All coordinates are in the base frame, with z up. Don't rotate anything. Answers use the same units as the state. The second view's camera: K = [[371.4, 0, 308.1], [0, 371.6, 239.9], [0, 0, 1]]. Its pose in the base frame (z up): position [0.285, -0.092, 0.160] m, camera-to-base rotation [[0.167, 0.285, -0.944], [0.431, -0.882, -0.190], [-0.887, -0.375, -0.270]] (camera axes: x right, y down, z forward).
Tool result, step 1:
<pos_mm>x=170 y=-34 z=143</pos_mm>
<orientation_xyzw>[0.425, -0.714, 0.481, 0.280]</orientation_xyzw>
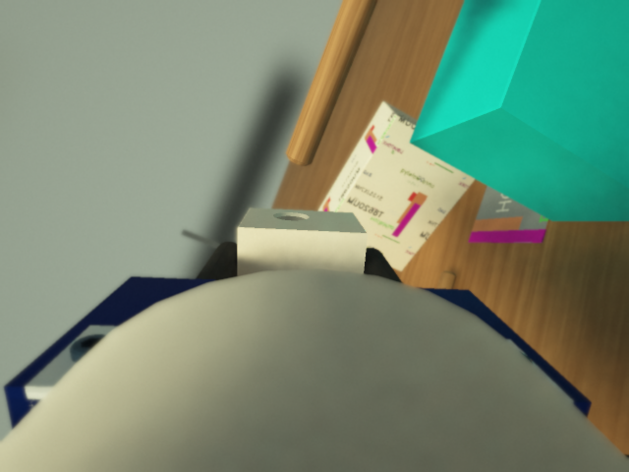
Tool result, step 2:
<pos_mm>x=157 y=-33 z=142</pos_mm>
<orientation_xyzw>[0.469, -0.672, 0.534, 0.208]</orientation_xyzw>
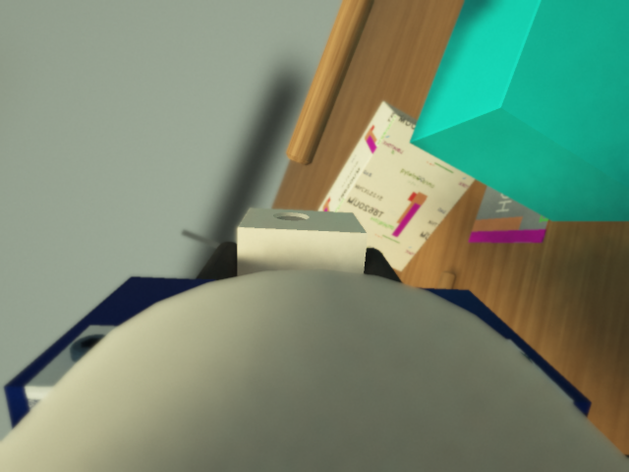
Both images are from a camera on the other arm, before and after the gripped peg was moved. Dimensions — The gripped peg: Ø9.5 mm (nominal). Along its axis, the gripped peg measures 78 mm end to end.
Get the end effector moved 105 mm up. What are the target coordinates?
x=157 y=-33 z=247
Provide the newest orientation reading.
[0.469, -0.672, 0.534, 0.208]
